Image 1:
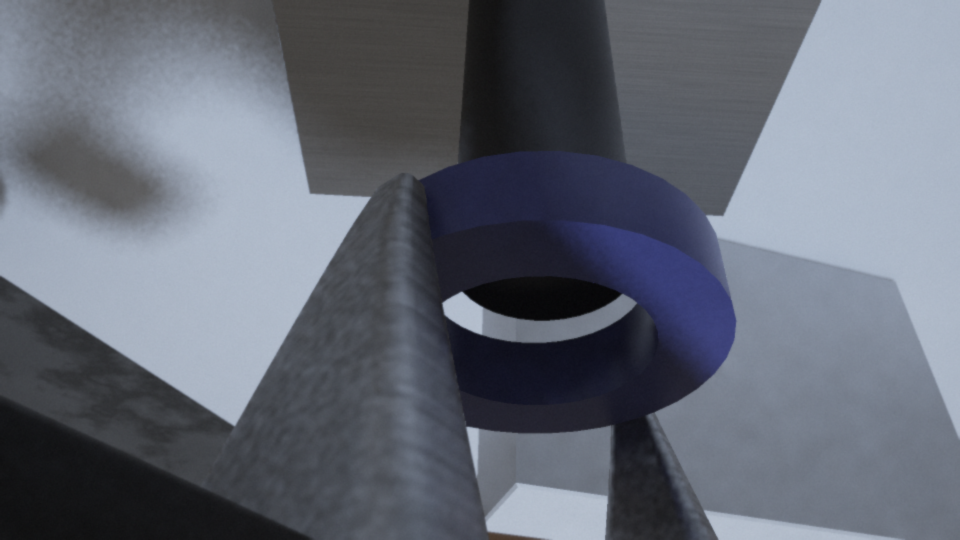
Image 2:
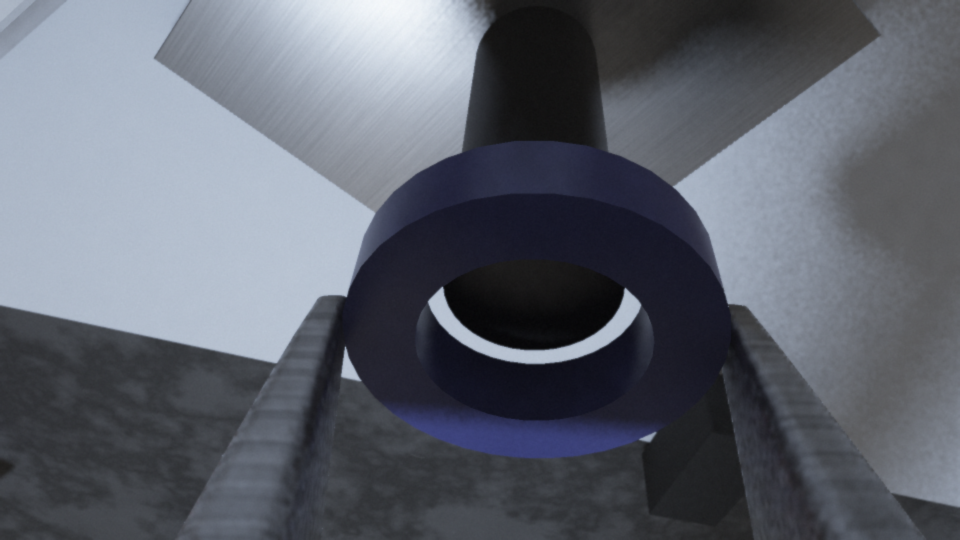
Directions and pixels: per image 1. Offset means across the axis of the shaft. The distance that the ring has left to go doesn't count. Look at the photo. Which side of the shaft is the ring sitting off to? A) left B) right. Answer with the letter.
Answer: A

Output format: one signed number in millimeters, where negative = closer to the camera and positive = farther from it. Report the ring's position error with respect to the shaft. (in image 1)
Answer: 0.8
